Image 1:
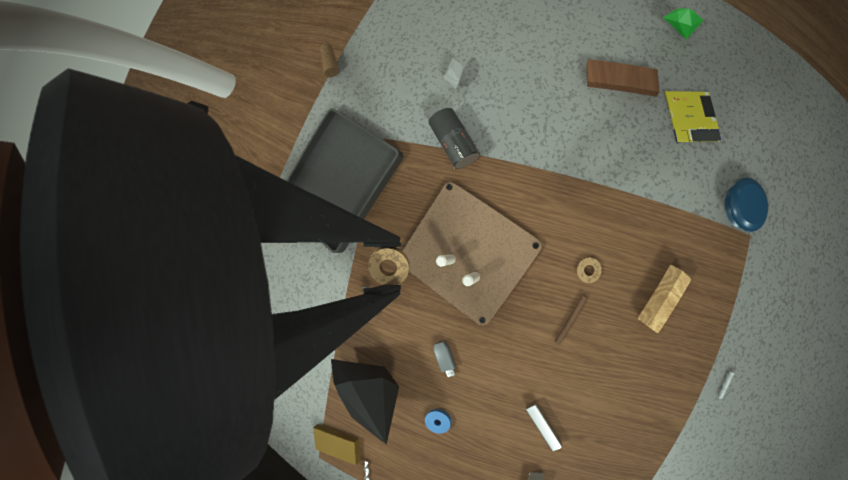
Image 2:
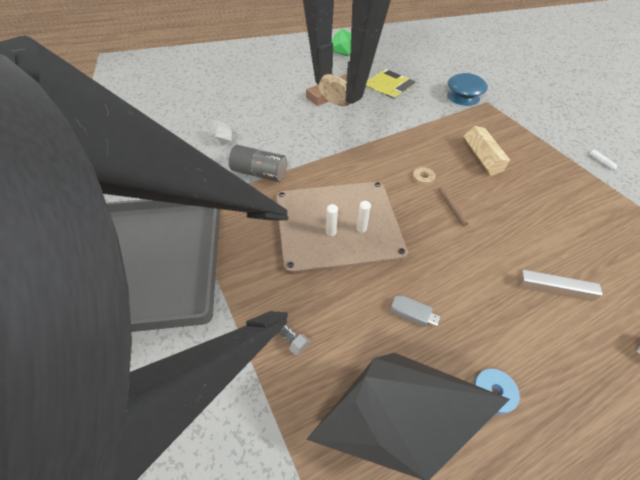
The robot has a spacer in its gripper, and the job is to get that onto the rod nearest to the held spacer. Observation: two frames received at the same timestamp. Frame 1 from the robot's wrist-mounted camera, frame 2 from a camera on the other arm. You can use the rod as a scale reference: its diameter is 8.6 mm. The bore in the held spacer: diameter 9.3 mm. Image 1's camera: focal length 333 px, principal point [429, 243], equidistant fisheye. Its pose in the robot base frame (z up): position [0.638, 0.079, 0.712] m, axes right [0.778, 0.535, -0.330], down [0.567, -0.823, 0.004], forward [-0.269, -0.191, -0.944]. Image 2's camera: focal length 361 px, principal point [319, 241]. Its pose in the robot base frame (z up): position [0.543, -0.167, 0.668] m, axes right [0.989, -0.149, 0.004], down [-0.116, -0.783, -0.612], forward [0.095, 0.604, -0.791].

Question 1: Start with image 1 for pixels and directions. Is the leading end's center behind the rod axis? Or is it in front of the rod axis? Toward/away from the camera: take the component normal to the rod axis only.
In front

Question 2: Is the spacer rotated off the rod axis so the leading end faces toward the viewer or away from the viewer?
Away

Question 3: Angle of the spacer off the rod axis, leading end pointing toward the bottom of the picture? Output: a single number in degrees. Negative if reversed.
-22
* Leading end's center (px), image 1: [389, 264]
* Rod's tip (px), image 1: [440, 261]
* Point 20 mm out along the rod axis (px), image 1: [432, 262]
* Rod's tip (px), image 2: [332, 207]
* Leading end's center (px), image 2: [335, 93]
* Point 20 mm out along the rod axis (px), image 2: [333, 188]
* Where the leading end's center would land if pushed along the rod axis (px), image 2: [330, 204]
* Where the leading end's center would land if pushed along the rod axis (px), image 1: [441, 256]

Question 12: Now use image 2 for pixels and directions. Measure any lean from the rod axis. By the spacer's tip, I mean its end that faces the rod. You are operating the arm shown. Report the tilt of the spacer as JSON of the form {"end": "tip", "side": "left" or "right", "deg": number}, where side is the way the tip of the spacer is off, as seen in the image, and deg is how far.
{"end": "tip", "side": "left", "deg": 25}

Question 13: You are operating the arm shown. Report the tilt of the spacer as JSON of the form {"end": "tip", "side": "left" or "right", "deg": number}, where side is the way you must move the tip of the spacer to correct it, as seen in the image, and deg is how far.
{"end": "tip", "side": "right", "deg": 25}

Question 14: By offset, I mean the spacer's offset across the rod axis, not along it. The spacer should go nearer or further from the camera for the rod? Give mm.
Nearer, 3.0 mm.
